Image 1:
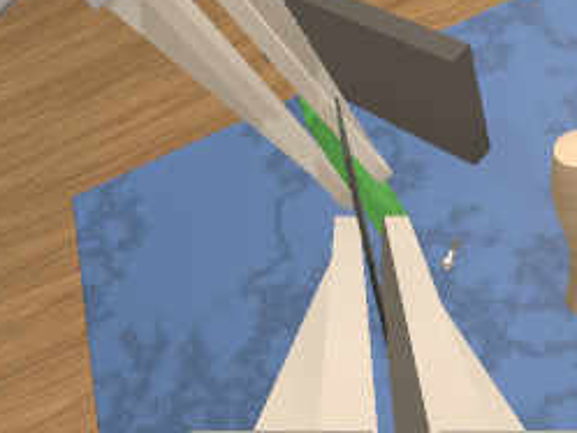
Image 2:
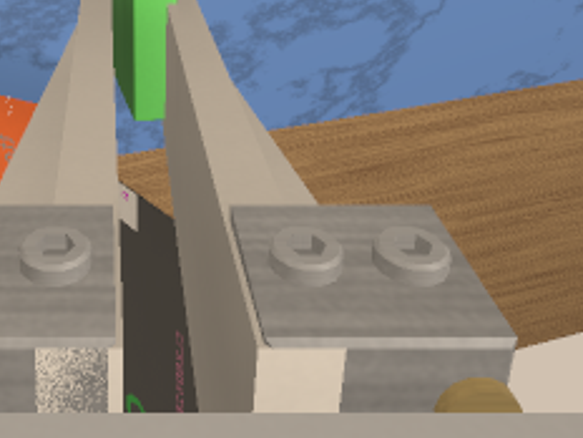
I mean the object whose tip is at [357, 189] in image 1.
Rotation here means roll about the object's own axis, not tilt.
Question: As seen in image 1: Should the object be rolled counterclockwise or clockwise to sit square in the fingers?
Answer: clockwise

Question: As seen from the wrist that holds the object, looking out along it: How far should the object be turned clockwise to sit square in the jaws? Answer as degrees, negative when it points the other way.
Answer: 13
